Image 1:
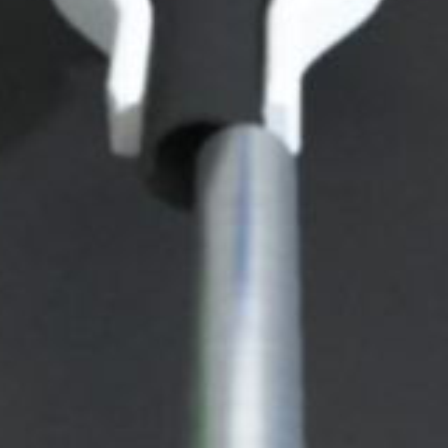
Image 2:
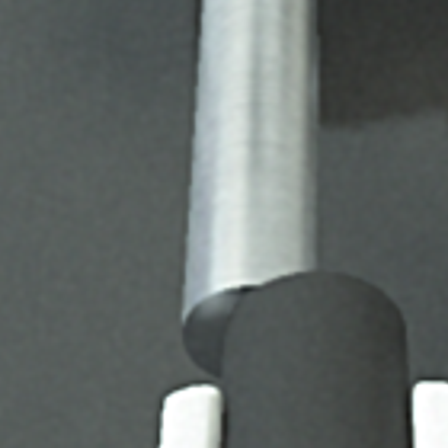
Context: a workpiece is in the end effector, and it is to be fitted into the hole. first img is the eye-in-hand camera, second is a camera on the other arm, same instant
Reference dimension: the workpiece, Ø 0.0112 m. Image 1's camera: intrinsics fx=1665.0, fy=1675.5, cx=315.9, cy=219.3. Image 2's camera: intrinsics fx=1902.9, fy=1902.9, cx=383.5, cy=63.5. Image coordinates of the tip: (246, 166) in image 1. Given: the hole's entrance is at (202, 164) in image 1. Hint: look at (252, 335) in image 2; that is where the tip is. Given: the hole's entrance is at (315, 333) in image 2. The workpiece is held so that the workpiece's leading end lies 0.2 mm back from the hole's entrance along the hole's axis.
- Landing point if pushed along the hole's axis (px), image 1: (246, 165)
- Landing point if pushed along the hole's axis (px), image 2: (252, 337)
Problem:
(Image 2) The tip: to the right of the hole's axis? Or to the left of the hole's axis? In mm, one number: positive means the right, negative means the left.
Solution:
-5.0
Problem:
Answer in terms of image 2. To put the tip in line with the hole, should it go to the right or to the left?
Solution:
Right
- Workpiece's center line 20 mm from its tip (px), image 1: (245, 279)
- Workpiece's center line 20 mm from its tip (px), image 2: (256, 171)
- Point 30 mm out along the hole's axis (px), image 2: (312, 98)
